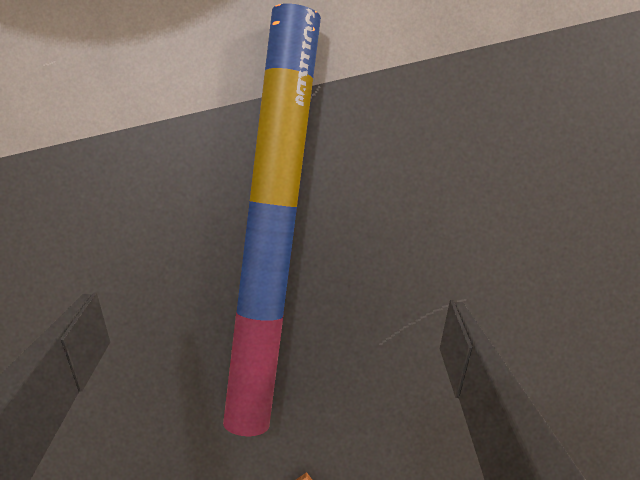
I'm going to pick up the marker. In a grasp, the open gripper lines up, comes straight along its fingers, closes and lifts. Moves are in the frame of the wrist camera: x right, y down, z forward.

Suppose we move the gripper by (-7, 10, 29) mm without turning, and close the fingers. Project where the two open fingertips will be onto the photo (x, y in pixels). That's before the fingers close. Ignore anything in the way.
(126, 331) and (401, 336)

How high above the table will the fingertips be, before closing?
12 mm

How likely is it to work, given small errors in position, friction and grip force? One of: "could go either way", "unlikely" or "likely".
likely

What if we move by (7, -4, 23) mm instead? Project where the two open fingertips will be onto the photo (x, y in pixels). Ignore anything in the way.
(160, 292) and (447, 298)
